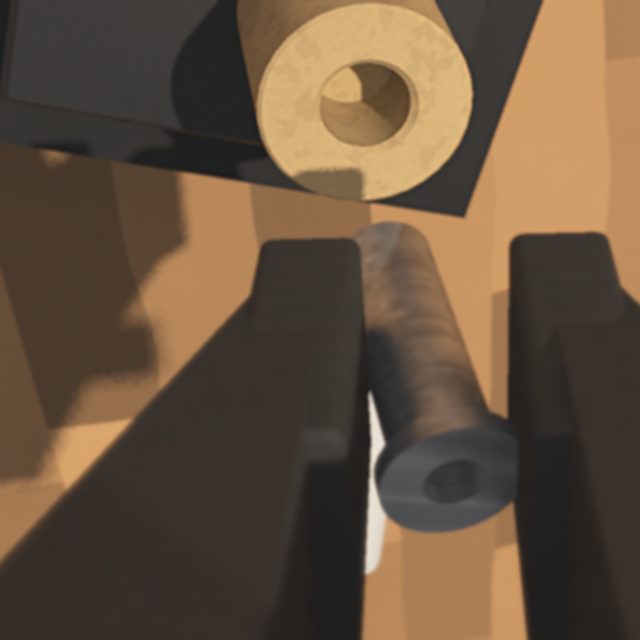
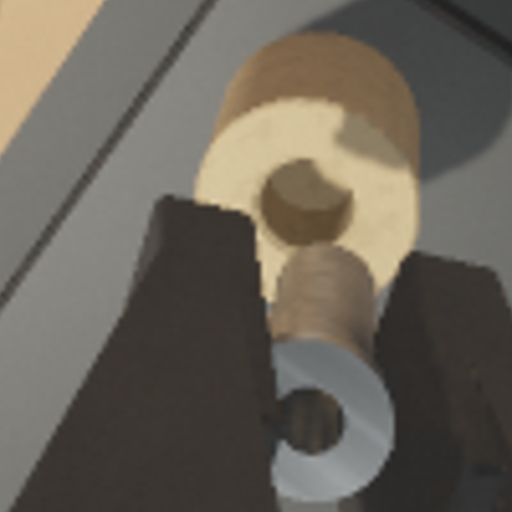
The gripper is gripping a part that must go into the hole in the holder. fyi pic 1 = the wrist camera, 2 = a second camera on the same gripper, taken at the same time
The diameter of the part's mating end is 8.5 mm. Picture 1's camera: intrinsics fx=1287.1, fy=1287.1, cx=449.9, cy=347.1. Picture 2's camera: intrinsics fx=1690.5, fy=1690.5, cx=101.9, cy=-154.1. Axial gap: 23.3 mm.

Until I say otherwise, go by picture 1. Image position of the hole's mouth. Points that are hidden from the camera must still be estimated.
(366, 108)
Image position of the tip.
(383, 259)
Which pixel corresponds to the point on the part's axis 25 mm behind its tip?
(450, 468)
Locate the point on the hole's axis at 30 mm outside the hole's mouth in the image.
(425, 274)
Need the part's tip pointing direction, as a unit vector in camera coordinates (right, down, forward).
[-0.23, -0.67, 0.71]
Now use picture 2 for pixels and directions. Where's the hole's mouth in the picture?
(306, 207)
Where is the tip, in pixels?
(326, 292)
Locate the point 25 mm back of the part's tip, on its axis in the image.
(310, 412)
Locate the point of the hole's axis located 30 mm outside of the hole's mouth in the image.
(284, 346)
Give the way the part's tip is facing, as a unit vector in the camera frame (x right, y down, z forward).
[0.17, -0.08, 0.98]
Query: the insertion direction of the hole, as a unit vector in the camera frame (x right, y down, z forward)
[0.18, -0.17, 0.97]
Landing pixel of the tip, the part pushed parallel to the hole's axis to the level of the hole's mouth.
(337, 191)
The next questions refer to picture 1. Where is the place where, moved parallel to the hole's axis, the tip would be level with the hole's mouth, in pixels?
(344, 134)
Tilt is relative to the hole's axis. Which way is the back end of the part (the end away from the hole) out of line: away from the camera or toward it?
Away from the camera
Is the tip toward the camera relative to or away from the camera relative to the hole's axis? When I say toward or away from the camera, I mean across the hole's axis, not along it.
Away
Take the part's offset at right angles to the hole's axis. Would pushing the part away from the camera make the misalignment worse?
Yes
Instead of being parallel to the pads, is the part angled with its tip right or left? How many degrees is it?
Left, 12 degrees
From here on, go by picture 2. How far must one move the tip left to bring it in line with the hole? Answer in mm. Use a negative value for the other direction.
2.8
